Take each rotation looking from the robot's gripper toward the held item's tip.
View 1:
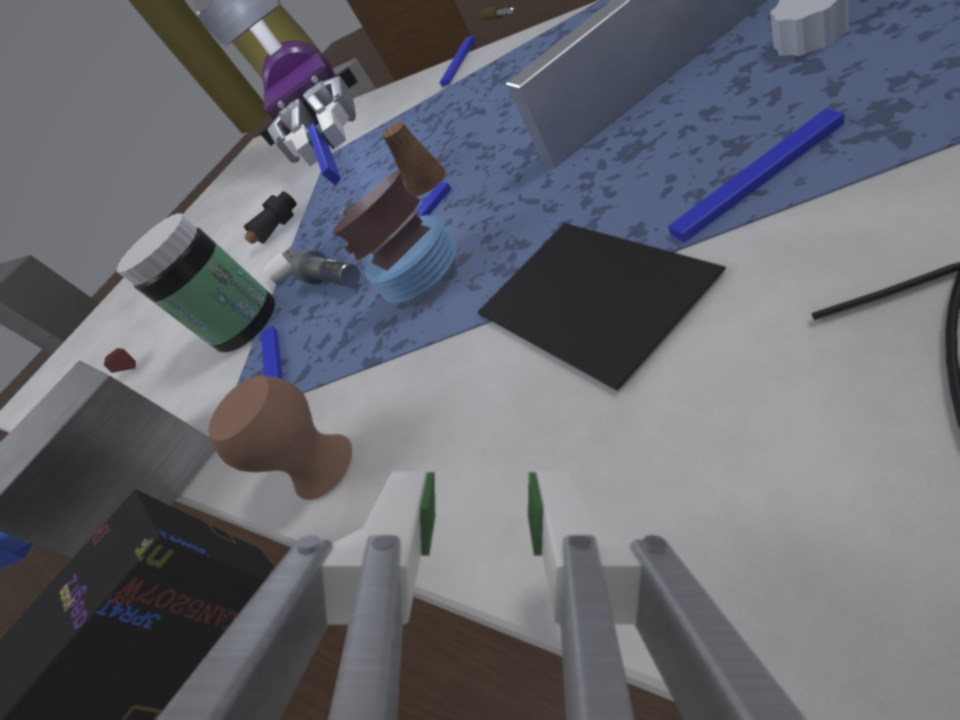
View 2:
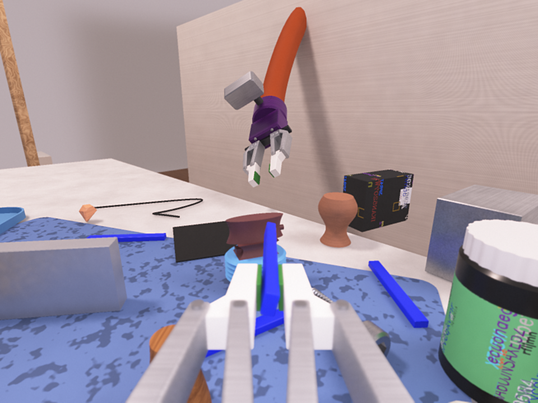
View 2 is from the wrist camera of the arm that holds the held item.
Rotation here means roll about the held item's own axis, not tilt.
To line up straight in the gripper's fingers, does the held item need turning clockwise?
no
